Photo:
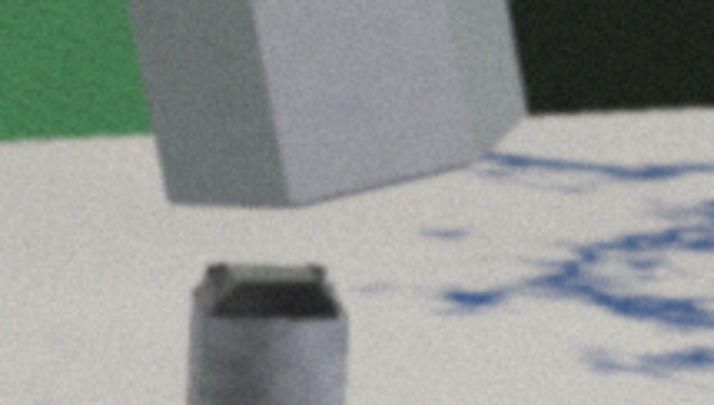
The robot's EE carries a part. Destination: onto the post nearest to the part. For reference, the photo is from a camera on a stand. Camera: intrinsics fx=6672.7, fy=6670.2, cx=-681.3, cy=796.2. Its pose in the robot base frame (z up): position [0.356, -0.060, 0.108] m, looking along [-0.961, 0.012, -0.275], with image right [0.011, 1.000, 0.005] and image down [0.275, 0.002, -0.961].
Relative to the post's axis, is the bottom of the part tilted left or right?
right
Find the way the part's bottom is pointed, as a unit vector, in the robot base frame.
[0.02, 0.23, -0.97]
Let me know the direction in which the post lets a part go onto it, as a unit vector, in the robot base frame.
[0.00, 0.00, -1.00]
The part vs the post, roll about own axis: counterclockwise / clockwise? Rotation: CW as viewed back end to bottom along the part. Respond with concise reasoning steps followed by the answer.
Across its bottom, its midline runs from (196, 185) to (502, 144)
Matched to the post, that would run from (189, 199) to (507, 130)
So it's rolled about 24° clockwise
Answer: clockwise
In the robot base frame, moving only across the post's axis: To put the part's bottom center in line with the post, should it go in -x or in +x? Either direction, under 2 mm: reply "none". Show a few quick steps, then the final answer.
Move right ≈ -3.1 mm, along [0.16, 0.99, 0.00]
Move away from the camera ≈ 6.0 mm, along [-0.99, 0.16, 0.00]
x: -3.1 × 0.16 + 6.0 × -0.99 = -6.4 mm
Answer: -x
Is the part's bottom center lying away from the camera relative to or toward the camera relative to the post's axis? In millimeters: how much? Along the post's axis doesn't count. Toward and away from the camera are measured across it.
toward, 6.0 mm
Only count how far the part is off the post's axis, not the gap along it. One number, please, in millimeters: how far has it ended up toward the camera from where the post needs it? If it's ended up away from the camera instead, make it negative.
+6.0 mm
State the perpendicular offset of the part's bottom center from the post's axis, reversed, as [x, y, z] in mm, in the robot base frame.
[-6.4, -2.0, 0.0]
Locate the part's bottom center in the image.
(347, 164)
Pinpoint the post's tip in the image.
(270, 272)
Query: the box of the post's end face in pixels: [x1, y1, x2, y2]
[205, 260, 337, 285]
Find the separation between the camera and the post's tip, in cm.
29.4 cm
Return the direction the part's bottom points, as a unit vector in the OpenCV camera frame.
[0.22, 0.94, 0.25]
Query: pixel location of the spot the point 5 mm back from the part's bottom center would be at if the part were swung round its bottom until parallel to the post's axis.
(353, 47)
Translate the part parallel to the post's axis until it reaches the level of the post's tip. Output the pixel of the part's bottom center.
(341, 302)
